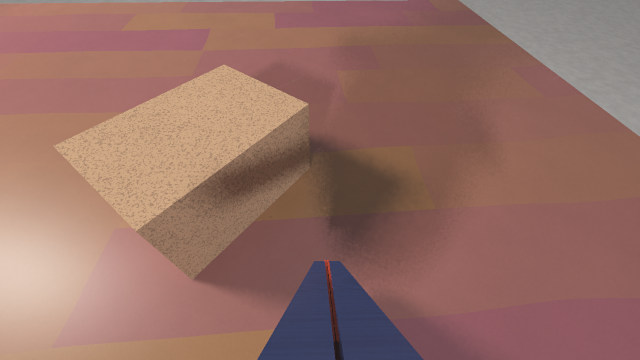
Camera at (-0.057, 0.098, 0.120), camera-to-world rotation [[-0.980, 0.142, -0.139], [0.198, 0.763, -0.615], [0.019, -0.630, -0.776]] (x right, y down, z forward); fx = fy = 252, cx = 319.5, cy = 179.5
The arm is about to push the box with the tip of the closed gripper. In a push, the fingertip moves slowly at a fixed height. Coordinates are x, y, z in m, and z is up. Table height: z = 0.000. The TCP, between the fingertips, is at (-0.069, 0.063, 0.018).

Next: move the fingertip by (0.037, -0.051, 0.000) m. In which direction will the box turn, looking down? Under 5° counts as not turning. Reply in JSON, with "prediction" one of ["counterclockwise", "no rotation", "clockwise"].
{"prediction": "no rotation"}

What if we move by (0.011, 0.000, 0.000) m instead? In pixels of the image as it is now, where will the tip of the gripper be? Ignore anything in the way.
(298, 274)

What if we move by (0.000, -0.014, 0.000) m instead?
(319, 238)
